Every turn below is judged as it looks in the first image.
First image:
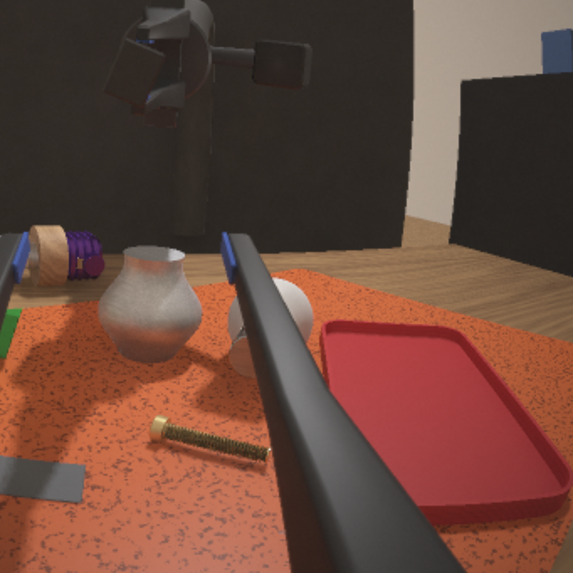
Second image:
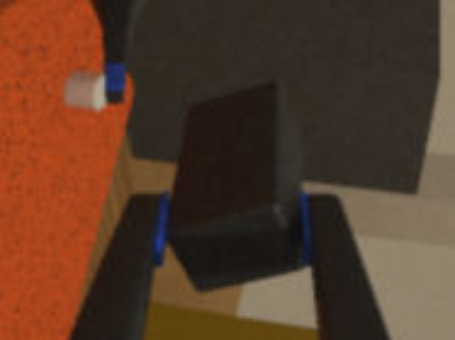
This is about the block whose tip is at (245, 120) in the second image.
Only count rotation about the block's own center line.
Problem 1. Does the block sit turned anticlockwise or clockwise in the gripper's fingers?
clockwise
